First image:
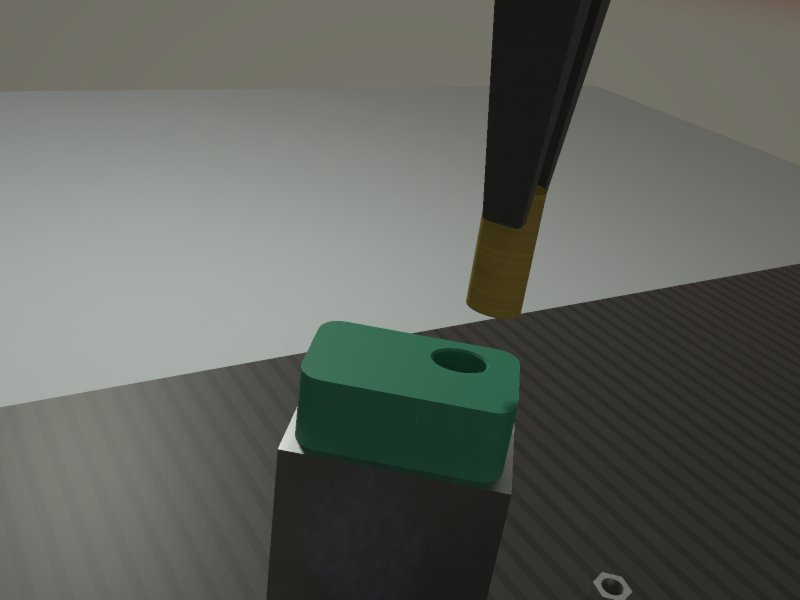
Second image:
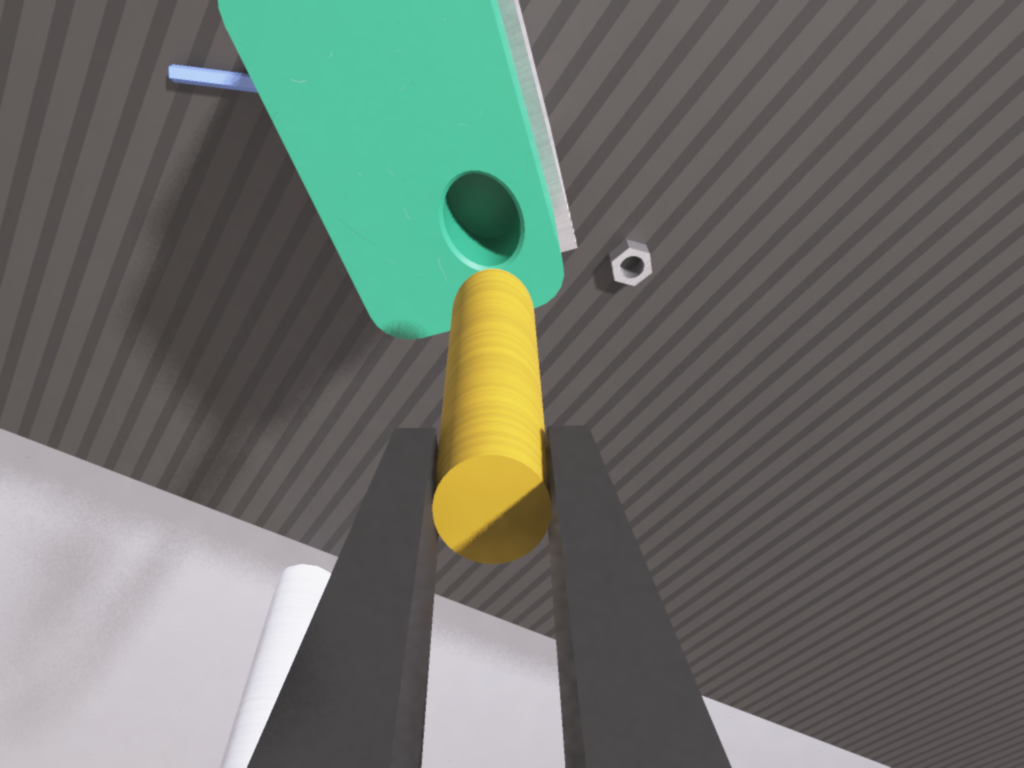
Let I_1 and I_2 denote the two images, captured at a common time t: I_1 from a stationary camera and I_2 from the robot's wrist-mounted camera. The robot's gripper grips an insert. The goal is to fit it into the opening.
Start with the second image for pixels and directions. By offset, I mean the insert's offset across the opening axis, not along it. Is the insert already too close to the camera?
No
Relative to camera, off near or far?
Far
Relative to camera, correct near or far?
Near
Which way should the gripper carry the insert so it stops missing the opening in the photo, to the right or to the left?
It should carry it to the left.
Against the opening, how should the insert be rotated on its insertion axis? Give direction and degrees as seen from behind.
Anticlockwise 16°
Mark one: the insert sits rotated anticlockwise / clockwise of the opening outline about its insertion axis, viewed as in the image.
clockwise
